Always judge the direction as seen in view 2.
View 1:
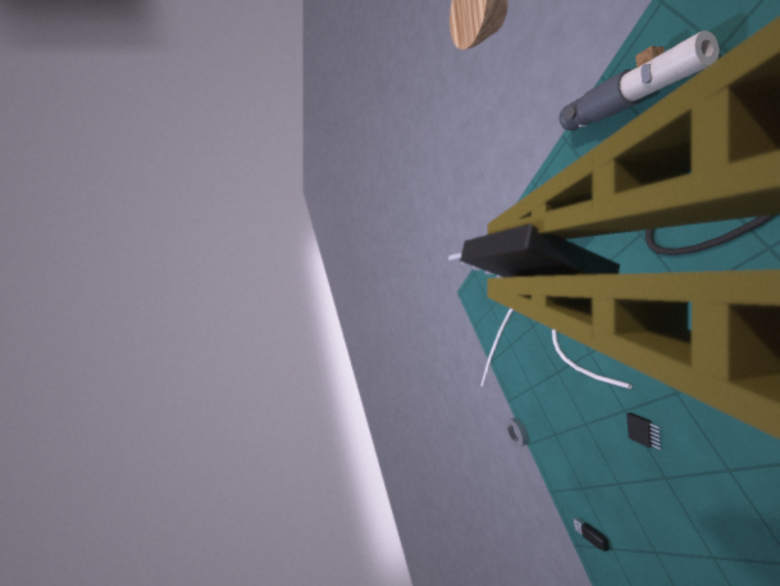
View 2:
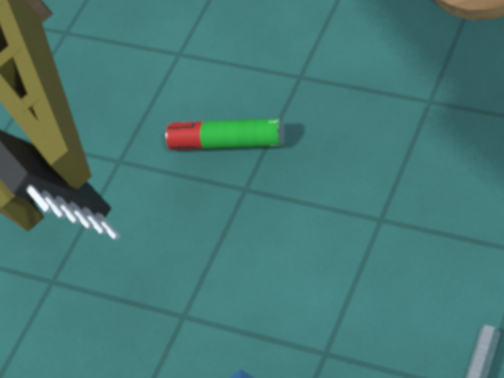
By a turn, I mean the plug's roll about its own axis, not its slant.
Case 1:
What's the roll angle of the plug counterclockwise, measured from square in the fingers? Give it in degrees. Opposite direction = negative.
17
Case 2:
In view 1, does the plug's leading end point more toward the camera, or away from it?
away
